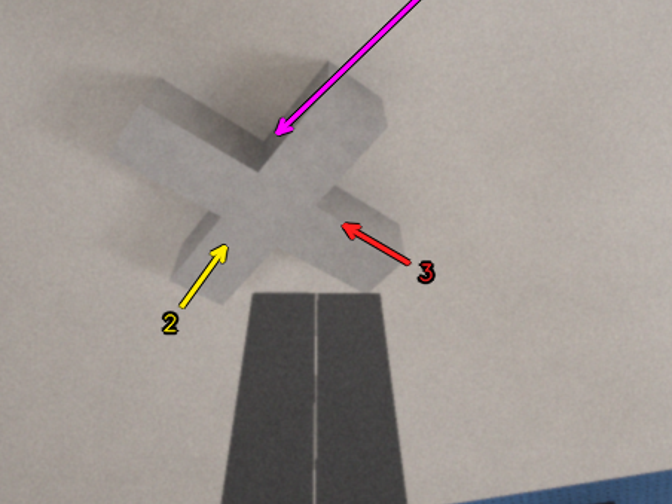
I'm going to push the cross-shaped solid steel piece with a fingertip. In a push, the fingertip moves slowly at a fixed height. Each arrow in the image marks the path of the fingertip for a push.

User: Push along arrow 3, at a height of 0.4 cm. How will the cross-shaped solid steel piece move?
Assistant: It slides along with almost no turn.
